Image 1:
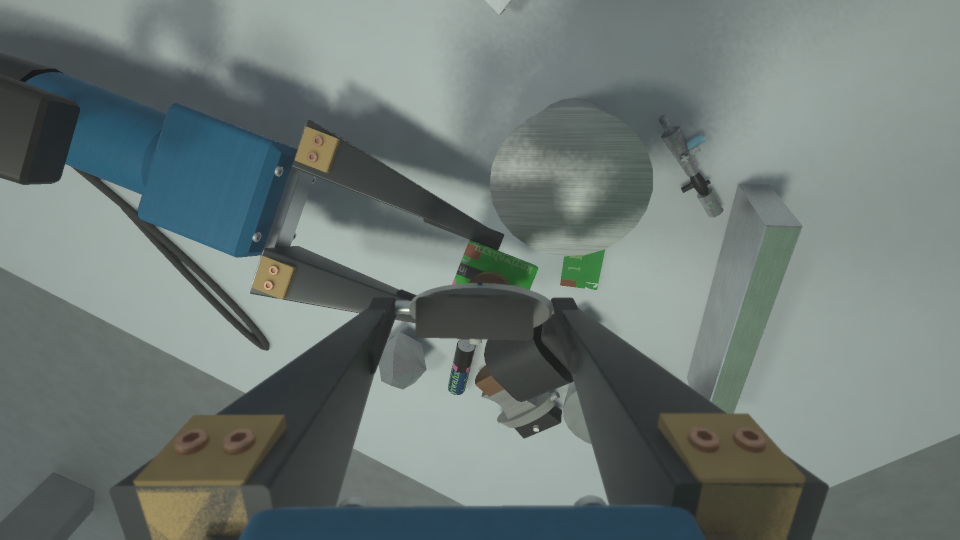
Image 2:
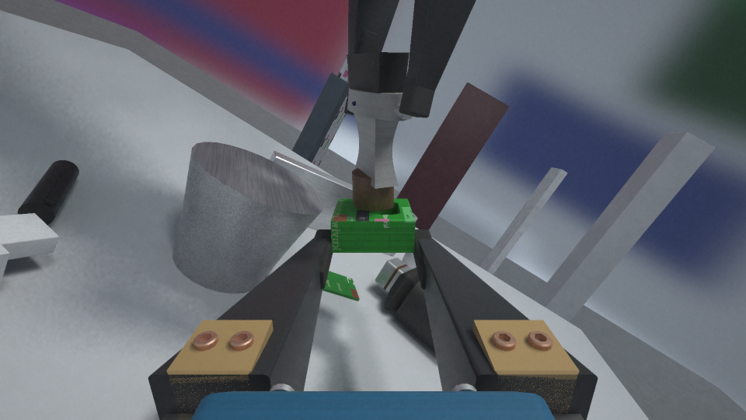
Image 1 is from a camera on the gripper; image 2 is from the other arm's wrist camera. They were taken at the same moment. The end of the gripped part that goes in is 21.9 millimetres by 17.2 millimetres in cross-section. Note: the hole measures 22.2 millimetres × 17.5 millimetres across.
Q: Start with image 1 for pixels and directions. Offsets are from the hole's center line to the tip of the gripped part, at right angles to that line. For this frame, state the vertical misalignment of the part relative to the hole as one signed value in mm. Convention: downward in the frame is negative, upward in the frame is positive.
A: +5.1 mm
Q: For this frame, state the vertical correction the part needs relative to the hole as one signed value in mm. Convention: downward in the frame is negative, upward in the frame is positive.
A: -5.1 mm
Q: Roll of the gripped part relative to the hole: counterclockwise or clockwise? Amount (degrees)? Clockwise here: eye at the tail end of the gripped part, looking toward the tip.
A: Counterclockwise, 21 degrees
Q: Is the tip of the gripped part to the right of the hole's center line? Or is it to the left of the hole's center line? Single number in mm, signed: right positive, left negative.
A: 2.1
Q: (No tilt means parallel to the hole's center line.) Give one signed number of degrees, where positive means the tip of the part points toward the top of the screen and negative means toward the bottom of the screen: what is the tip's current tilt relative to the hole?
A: -2
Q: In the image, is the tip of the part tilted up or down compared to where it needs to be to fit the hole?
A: down
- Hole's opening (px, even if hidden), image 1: (485, 303)
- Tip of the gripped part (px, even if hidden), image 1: (490, 293)
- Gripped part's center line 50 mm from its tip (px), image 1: (479, 310)
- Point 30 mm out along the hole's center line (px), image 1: (485, 315)
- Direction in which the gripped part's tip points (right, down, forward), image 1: [0.10, -0.07, 0.99]
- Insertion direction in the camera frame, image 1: [0.02, -0.10, 0.99]
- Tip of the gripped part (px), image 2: (374, 203)
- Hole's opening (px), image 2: (385, 207)
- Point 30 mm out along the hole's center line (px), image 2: (386, 146)
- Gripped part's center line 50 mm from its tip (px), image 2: (375, 98)
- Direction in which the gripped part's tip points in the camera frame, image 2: [0.00, 0.93, 0.38]
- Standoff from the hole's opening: 2.1 mm
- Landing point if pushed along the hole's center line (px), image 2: (374, 207)
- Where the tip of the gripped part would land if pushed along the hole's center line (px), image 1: (490, 292)
